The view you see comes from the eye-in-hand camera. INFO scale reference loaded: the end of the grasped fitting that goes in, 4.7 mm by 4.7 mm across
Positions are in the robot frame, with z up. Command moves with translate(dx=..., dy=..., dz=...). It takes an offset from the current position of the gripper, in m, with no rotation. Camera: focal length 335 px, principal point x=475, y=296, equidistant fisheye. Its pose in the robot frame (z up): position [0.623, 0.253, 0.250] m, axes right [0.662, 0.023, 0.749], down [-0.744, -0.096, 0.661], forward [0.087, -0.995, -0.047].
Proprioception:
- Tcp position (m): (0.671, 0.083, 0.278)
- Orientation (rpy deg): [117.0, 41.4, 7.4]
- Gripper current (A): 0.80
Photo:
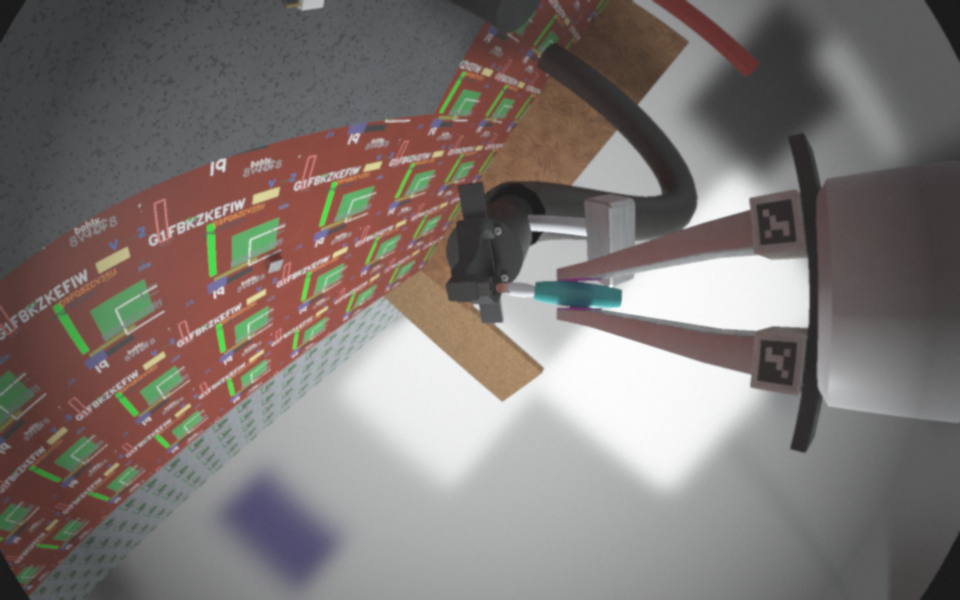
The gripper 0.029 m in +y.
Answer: translate(dx=0.000, dy=0.029, dz=0.000)
